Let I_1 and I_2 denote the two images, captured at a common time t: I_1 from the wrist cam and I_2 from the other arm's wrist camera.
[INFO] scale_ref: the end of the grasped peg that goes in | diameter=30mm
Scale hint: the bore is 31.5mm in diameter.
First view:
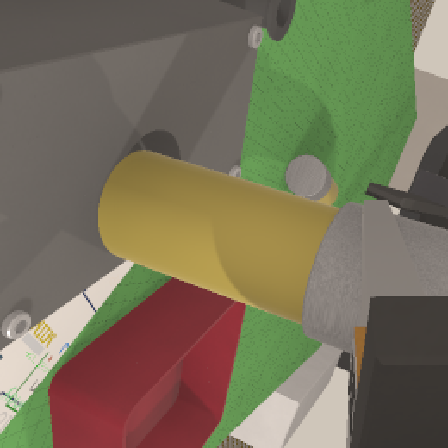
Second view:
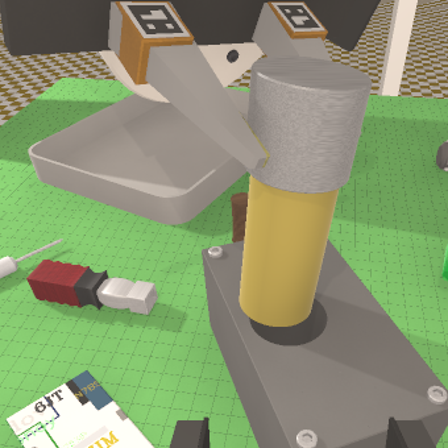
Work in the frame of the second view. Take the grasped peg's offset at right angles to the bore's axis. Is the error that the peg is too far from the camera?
Yes
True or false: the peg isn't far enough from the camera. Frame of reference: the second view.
False
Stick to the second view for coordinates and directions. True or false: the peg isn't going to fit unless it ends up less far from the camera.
True
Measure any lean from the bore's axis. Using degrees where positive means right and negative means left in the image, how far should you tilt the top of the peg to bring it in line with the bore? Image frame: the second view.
-5°
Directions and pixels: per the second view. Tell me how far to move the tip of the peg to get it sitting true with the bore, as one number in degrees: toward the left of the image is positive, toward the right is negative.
-5°
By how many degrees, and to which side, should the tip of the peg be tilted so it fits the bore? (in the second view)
5° to the right
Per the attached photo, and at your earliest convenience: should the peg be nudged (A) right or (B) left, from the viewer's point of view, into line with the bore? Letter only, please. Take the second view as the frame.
A
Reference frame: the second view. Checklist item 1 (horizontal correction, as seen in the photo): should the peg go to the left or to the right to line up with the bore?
Right
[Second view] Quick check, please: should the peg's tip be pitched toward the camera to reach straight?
No
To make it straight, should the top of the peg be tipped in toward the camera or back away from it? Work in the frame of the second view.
It should be tipped 4 degrees in toward the camera.
